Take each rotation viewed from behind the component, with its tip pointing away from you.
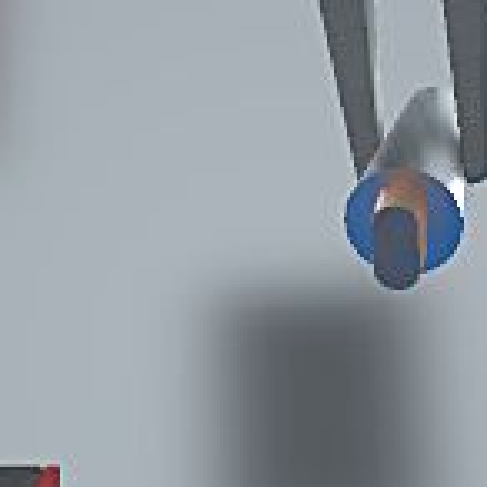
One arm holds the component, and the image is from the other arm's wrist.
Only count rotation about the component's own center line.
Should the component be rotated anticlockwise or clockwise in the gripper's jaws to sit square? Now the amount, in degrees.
clockwise, 17.3°

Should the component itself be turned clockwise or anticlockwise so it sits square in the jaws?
clockwise
